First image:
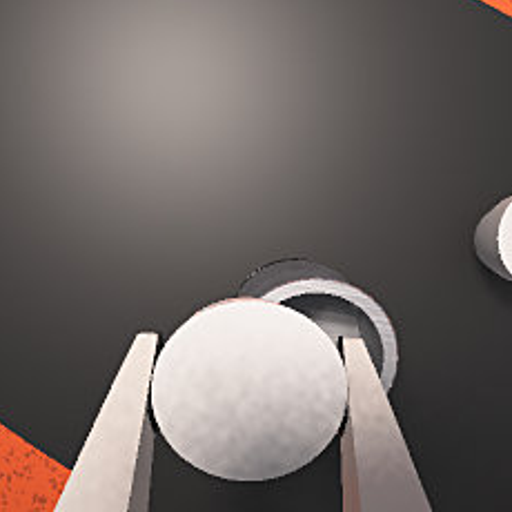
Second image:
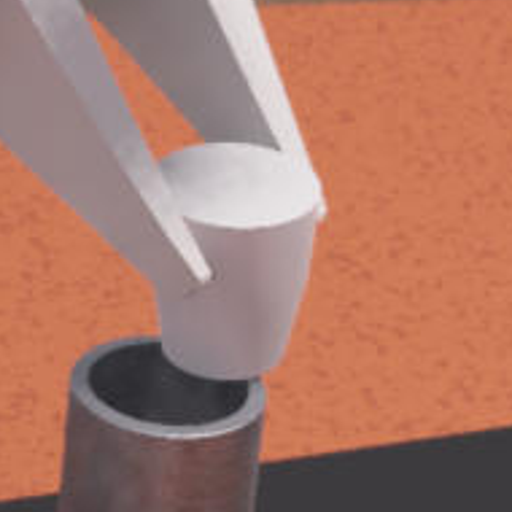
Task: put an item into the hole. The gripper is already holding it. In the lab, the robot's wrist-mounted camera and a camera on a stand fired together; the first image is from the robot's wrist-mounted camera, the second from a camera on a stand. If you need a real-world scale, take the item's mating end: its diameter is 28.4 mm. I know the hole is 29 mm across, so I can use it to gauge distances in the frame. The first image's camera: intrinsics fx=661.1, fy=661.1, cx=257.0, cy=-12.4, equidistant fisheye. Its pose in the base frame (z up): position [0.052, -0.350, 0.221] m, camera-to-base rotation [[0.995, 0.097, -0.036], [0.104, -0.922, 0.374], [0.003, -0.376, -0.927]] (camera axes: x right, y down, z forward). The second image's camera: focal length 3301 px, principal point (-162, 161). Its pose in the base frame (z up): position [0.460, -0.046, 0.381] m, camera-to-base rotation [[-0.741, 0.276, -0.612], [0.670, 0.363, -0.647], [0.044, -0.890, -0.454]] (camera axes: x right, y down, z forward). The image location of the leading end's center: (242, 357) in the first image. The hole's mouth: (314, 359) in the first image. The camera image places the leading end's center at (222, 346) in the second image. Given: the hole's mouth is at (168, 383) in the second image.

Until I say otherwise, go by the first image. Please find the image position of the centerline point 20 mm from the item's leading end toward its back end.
(246, 376)
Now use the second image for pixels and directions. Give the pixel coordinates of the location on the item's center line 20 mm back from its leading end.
(229, 251)
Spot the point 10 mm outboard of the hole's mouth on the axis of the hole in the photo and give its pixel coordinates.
(173, 335)
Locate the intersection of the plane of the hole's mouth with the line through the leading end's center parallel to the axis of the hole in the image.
(221, 356)
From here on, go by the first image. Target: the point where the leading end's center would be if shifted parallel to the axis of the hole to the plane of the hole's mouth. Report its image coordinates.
(242, 355)
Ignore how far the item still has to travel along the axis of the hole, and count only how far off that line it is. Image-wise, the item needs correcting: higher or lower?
Lower
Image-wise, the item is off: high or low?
High
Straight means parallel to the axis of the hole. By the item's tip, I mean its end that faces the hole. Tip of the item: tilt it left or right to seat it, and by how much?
Right by 3°
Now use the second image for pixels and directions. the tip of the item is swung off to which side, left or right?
right
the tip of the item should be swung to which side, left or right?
left
